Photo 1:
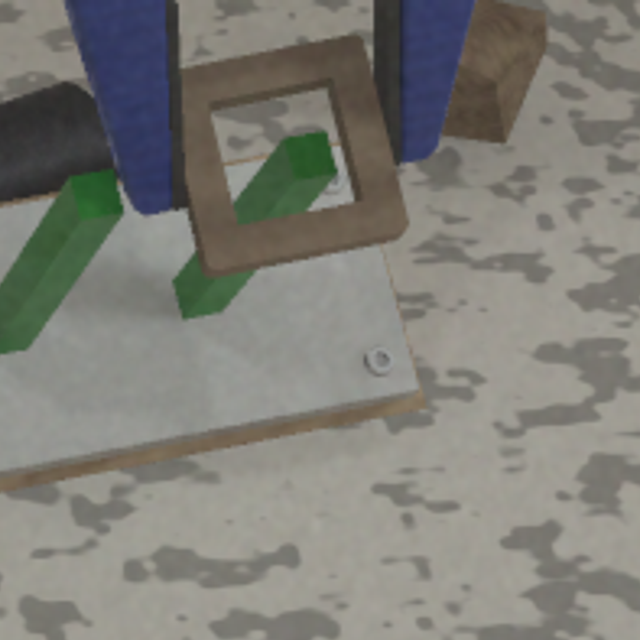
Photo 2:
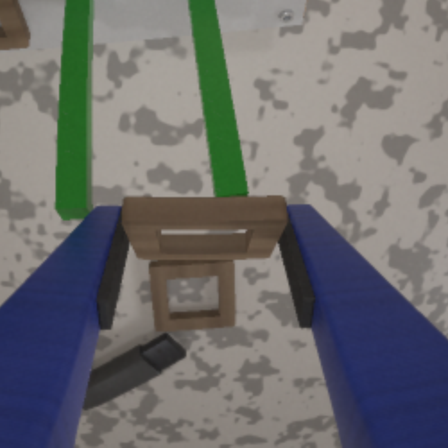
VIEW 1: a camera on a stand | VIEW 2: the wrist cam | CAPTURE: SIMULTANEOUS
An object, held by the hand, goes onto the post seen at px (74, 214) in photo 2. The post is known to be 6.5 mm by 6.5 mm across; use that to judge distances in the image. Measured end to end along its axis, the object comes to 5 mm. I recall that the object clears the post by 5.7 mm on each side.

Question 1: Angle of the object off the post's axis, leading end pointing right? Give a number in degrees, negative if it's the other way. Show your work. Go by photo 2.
Leading end at (203, 221)
10 mm back along its center line: (204, 269)
If it were straight, that would be at (209, 268)
The difference has a component of 5.4 px left
At about 5.19 px/mm, that's 5.4 / 5.19 = 1.0 mm
Its back end leans asin(1.0 / 10) = 6° that way, so its leading end points right
Answer: 6

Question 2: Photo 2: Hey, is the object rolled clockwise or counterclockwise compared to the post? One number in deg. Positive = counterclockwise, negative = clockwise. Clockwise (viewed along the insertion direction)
-1
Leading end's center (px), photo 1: (279, 161)
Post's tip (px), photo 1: (97, 194)
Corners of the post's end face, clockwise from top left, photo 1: (69, 176), (113, 168), (124, 212), (80, 220)
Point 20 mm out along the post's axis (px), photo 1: (132, 142)
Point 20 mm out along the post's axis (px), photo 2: (76, 309)
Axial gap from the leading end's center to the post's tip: 3.4 mm
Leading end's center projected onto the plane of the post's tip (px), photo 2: (201, 205)
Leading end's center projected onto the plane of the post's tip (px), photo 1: (272, 170)

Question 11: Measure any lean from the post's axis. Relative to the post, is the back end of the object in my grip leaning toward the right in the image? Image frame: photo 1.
No

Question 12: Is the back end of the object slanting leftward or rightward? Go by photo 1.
It slants leftward.
